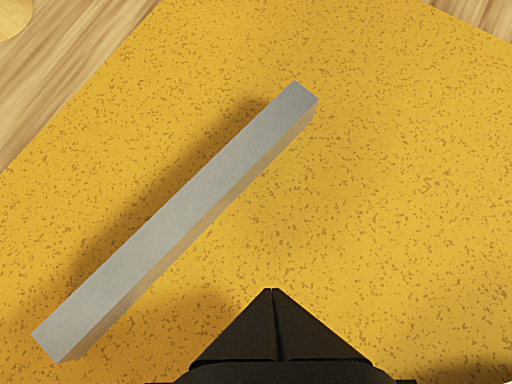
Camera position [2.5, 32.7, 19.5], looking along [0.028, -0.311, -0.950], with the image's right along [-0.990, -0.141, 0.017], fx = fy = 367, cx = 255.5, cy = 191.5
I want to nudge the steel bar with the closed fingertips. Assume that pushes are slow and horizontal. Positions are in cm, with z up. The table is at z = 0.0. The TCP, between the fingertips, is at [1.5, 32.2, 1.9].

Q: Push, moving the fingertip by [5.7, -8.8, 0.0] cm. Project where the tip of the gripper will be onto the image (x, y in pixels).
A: [186, 118]

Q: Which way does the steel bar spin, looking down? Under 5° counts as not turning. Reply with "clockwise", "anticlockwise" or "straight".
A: anticlockwise

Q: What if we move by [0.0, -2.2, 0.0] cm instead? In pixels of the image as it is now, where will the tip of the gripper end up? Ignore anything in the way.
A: [277, 254]

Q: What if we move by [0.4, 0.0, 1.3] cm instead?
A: [263, 300]

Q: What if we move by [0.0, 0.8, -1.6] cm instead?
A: [267, 319]
